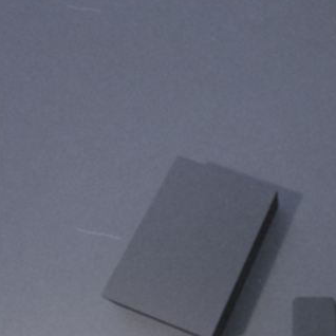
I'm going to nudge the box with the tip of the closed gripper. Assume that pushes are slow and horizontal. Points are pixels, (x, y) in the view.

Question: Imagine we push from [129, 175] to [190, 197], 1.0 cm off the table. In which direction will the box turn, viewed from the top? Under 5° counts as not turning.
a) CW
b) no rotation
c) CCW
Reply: a
